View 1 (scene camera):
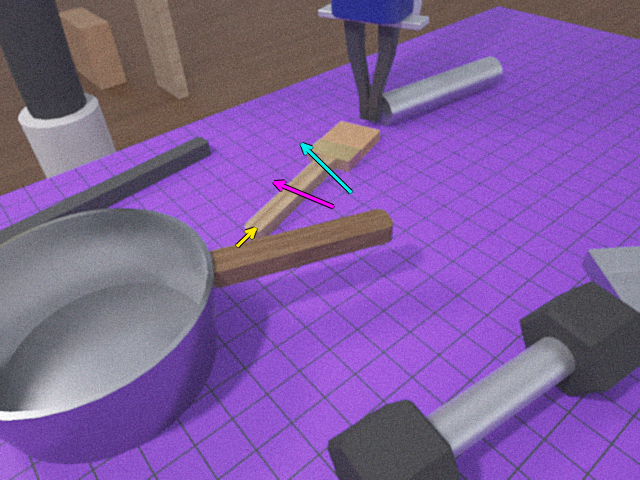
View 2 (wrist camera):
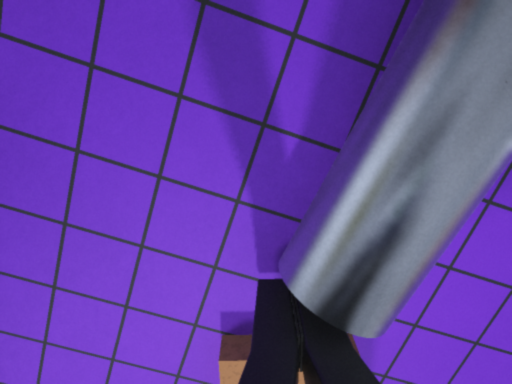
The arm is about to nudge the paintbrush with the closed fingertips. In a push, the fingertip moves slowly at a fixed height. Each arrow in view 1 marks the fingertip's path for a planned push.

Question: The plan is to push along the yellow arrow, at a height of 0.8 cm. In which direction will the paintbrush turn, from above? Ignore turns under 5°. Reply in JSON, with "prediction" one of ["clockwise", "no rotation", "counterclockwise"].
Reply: {"prediction": "no rotation"}
